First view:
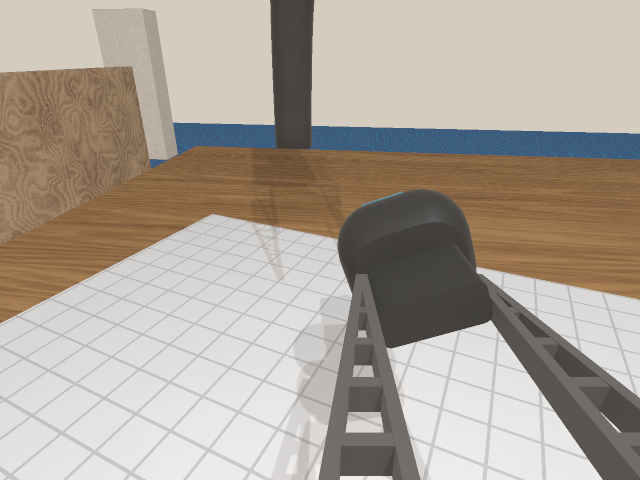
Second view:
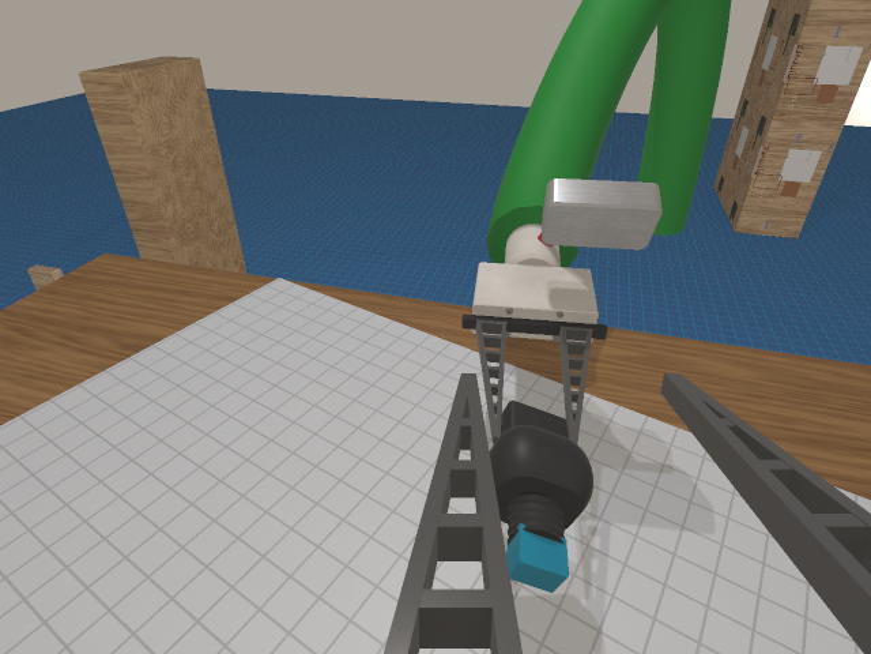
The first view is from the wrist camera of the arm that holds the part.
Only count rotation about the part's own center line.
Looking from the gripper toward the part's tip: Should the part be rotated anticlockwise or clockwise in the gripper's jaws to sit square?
Clockwise

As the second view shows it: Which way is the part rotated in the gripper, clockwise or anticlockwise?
Clockwise

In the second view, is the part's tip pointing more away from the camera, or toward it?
Toward
